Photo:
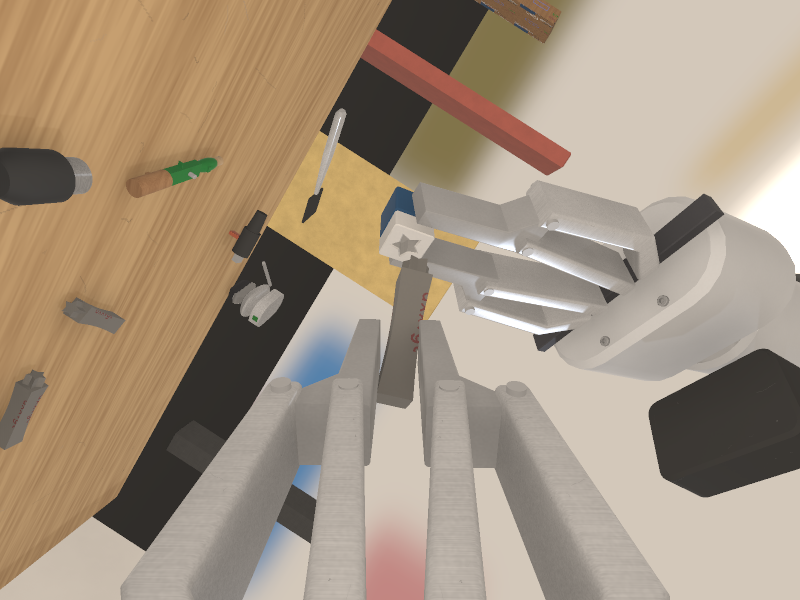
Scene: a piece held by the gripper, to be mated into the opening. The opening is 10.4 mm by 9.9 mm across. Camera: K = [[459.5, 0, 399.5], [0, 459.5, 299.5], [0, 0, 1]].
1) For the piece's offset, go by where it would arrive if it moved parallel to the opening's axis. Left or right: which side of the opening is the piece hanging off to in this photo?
right
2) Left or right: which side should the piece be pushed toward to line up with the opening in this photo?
left
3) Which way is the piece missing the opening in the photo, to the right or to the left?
It's missing it to the right.
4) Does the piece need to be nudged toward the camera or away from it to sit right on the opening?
Away from it
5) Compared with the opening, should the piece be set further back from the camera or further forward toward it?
Further back
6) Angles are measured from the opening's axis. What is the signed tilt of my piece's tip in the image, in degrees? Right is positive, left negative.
9°
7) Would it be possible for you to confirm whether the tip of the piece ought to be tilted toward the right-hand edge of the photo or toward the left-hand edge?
It ought to be tilted toward the left-hand edge.
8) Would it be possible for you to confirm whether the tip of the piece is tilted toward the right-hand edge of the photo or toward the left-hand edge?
It is tilted toward the right-hand edge.
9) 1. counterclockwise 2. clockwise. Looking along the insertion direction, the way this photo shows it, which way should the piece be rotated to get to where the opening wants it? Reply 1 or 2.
2
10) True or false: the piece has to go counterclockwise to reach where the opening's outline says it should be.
False.
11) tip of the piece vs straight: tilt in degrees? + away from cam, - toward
-12°
